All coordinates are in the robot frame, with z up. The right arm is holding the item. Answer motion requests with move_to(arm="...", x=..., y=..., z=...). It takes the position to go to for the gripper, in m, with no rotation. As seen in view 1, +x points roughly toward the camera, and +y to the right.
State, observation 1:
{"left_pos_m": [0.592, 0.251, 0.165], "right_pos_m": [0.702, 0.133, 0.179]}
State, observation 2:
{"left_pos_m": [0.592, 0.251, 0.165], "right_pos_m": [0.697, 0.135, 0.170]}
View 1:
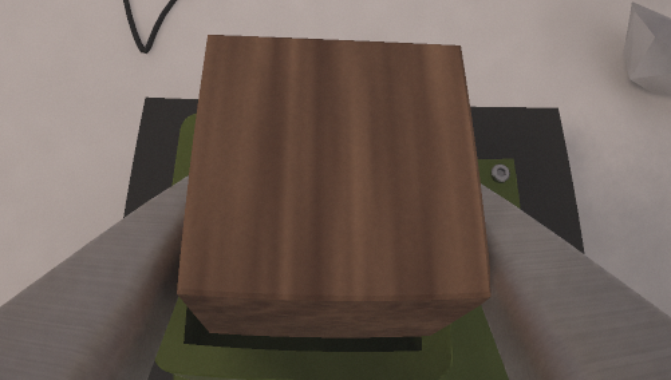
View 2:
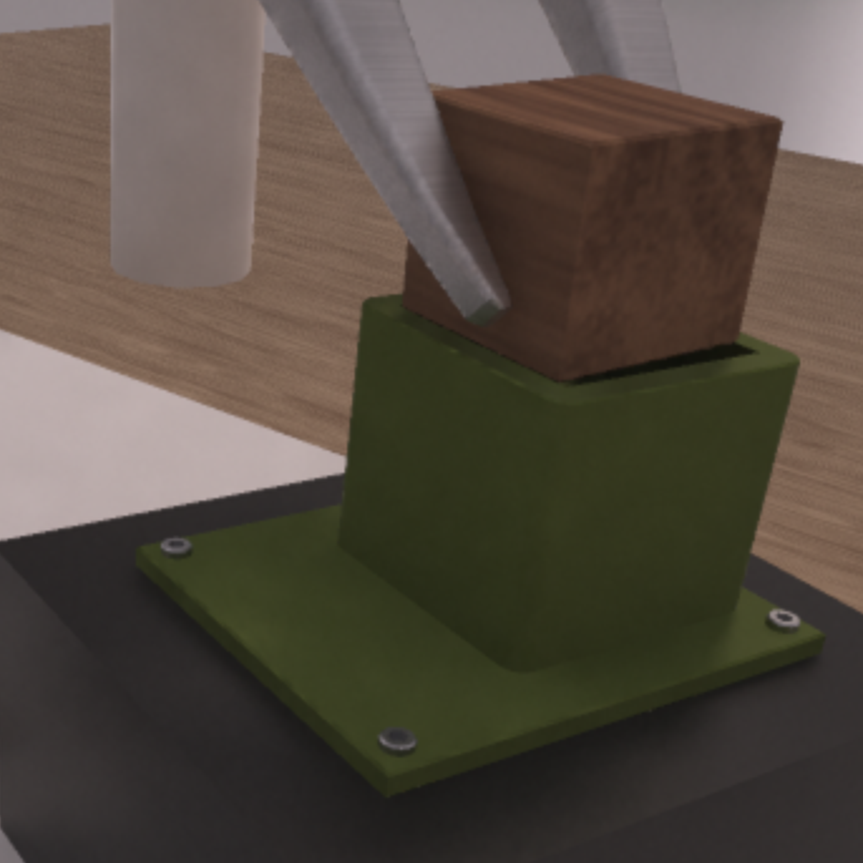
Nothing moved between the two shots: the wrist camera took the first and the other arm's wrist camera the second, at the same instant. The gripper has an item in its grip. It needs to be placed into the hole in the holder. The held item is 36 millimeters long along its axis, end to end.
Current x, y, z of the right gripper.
[0.697, 0.135, 0.170]
